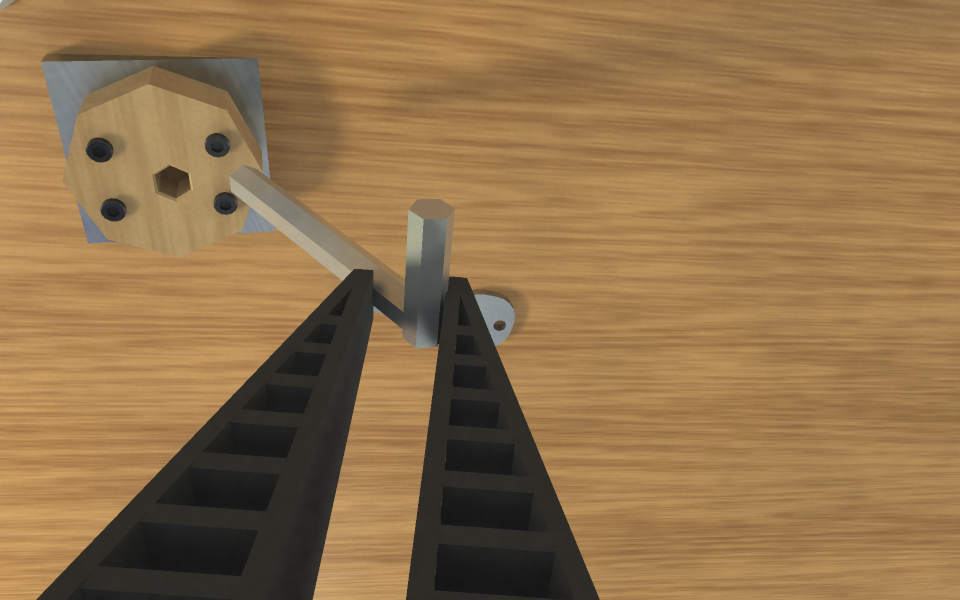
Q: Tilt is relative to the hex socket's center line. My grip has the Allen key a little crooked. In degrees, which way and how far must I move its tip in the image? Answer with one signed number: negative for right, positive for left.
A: -29°
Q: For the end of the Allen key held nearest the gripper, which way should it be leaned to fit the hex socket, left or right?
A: left
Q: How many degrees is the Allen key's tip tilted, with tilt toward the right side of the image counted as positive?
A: -29°
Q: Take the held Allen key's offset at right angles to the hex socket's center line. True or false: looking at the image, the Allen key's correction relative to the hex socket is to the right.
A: False
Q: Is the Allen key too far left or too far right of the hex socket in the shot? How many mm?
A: Right, 16 mm
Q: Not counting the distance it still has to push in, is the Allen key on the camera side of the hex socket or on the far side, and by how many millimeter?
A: On the camera side, 8 mm.
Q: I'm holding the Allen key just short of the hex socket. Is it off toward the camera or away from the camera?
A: It's off toward the camera.
